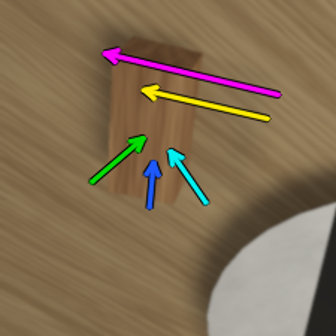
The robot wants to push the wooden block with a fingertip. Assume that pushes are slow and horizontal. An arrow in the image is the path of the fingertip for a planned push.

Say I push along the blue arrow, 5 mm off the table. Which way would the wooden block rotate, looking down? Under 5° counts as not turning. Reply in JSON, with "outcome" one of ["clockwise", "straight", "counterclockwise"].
{"outcome": "straight"}
